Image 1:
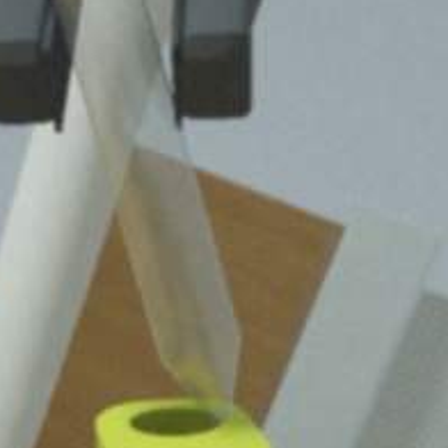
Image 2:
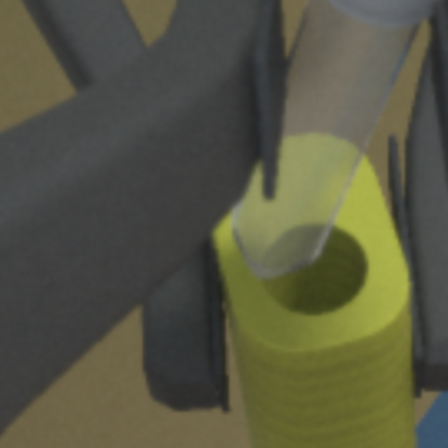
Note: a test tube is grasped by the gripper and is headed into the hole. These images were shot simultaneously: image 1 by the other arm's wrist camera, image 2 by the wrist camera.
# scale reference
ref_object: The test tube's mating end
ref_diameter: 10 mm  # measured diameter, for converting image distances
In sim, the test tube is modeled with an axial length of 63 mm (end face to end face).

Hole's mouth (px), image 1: (175, 421)
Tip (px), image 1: (220, 417)
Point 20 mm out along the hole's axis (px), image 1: (172, 261)
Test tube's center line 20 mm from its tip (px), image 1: (175, 261)
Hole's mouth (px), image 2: (314, 268)
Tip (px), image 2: (262, 268)
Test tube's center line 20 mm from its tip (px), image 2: (300, 172)
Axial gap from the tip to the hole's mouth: 0.5 mm
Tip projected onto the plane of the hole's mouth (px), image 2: (262, 271)
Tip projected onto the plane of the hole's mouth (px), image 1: (220, 421)
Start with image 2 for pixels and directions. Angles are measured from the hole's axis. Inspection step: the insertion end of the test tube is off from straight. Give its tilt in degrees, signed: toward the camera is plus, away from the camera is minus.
-6°
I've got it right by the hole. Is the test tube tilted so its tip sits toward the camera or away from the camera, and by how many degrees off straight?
Tip away from the camera, 6°
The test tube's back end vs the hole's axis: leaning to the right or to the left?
Right
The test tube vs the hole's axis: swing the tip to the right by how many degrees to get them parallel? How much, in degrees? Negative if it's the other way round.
15
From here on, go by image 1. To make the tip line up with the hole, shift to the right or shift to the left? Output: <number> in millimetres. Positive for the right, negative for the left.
-5.6
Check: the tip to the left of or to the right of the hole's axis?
Right
